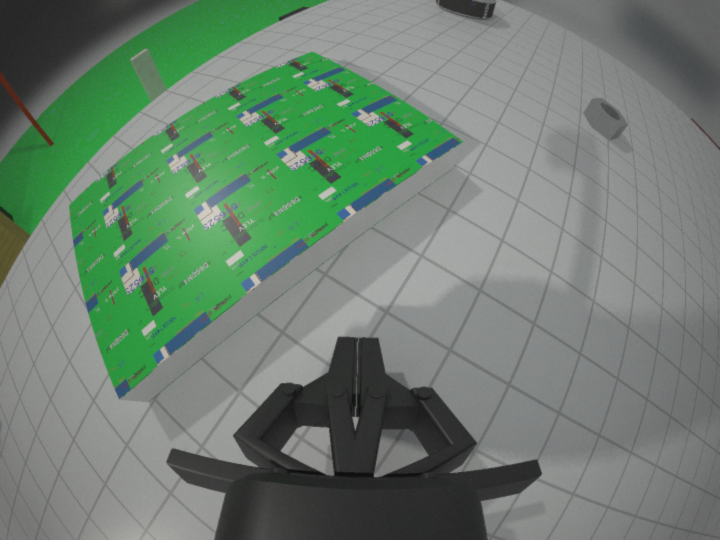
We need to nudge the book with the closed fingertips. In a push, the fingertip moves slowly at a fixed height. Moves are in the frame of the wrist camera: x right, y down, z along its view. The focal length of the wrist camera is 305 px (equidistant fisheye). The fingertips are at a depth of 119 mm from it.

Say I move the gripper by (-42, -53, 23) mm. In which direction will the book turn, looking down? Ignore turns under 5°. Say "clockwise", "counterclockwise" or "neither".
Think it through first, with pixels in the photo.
The push goes from (357, 350) to (270, 226).
In the photo, it goes mostly up.
The center of mass is at (233, 175).
The push's line passes through the center of mass.
Pushing up, through the center of mass, slides it with almost no turn.
Answer: neither

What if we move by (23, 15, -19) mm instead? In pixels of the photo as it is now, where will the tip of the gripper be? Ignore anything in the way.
(423, 403)
